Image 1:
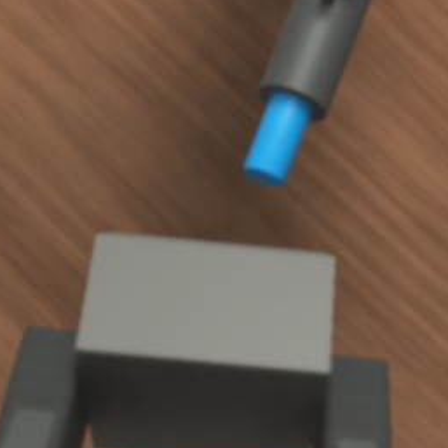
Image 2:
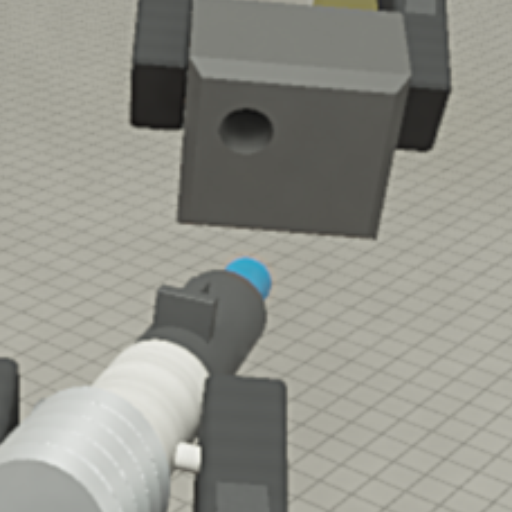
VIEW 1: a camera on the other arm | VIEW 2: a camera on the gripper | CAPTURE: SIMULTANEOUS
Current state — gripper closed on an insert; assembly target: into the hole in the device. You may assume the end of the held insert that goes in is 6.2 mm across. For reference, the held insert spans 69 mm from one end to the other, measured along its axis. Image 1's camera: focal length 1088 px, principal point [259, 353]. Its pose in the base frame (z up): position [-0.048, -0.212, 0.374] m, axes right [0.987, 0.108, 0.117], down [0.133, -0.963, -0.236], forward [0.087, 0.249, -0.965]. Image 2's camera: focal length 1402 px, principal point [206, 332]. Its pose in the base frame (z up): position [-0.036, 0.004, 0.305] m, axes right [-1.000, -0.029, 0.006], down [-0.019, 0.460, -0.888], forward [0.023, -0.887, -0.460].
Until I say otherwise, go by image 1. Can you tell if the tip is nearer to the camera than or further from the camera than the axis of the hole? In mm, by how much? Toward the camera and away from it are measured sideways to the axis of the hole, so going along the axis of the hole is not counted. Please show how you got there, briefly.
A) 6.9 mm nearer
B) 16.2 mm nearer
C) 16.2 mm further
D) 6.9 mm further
Image 1: tip at [263, 177], hole at [262, 281]
Image 2: tip at [247, 281], hole at [246, 131]
Let g be the gap along the axis, d the offset away from image 1's camera, and s the offset to the right in image 1
s ≈ -1.1 mm
In image 1 it looks 14.5 mm out along the axis: 0.84 g - 0.55 d = 14.5
In image 2 it looks 18.0 mm out along the axis: 0.56 g + 0.82 d - 0.08 s = 18.0
Solving: g = 21.8 mm, d = 6.9 mm
Answer: D
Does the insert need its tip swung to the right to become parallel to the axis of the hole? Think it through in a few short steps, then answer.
Tip at [263, 177]
20 mm back along its center line: [312, 52]
If it were straight, that would be at [273, 72]
The difference has a component of 37.0 px to the right
At about 6.81 px/mm, that's 37.0 / 6.81 = 5.4 mm
Its back end leans asin(5.4 / 20) = 16° that way, so its tip points to the left
Answer: yes
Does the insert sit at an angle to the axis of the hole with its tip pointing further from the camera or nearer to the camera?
further
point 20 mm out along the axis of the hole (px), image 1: [273, 157]
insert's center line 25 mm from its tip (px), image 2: [190, 353]
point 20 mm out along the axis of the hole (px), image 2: [244, 226]
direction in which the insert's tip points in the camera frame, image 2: [0.27, -0.34, 0.90]
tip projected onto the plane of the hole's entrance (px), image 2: [249, 174]
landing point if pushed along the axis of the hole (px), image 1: [251, 309]
